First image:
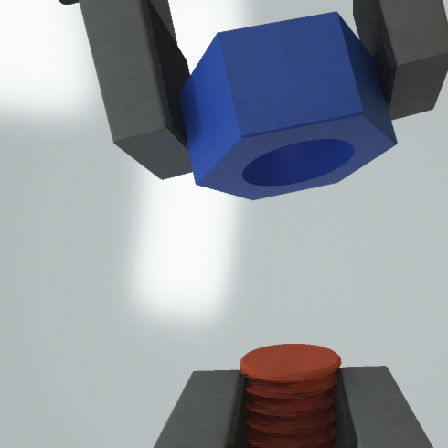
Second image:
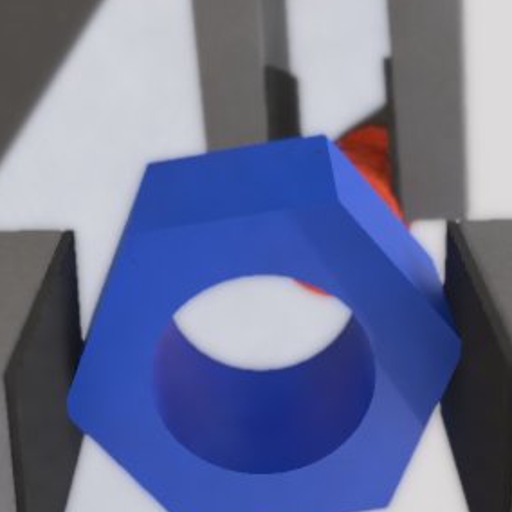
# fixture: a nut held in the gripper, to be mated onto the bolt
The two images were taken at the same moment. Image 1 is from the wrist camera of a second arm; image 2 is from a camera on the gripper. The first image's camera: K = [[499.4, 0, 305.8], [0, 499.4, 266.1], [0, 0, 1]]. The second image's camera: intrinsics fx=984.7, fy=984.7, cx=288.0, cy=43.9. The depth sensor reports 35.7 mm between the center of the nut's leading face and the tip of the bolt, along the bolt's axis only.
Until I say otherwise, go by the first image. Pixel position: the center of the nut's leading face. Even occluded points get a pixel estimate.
[298, 164]
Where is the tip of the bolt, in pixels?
[290, 356]
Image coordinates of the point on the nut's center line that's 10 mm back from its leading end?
[286, 113]
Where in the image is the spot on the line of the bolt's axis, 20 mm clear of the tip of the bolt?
[288, 252]
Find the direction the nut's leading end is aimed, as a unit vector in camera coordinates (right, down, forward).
[0.23, 0.96, -0.14]
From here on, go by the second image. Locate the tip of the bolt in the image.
[333, 231]
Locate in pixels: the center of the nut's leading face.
[262, 284]
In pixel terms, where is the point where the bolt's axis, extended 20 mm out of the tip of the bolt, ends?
[308, 264]
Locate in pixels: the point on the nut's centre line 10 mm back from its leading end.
[262, 335]
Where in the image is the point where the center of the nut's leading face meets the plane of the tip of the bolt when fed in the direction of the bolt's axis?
[318, 222]
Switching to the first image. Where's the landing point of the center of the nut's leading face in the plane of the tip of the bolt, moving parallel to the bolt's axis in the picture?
[302, 359]
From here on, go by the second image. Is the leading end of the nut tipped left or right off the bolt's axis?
Left
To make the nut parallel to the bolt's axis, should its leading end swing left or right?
Right
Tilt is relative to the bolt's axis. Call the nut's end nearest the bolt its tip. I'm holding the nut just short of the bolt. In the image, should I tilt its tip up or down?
Down
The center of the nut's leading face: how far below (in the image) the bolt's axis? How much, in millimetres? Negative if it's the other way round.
-1.3
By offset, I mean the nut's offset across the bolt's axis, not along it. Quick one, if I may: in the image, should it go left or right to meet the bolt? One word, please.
right
